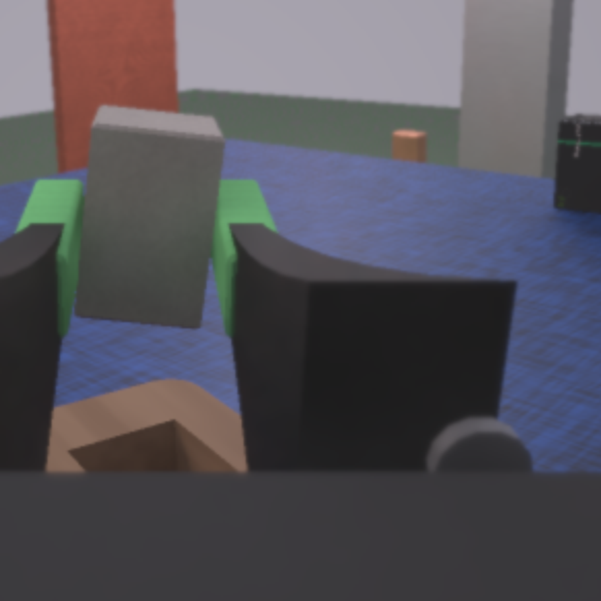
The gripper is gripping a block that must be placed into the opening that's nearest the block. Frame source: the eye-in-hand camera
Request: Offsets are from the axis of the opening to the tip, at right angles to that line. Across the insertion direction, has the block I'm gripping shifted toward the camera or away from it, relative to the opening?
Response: It has shifted toward the camera.
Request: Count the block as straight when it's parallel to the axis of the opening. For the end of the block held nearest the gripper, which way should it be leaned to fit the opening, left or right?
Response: left
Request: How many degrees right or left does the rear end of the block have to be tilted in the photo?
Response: 8.7° left.
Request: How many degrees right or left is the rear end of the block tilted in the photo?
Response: 8.7° right.
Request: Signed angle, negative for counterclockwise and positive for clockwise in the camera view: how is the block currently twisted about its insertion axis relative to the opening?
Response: 27.8°
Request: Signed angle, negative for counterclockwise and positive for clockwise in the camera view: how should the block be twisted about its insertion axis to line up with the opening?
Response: -27.8°
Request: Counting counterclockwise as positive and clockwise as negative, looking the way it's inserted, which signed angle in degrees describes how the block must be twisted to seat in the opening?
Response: 27.8°
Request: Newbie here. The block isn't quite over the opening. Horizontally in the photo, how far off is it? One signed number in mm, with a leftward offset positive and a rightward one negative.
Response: +1 mm
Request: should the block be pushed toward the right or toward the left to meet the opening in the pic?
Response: toward the right
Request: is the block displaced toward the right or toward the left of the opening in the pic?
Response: toward the left
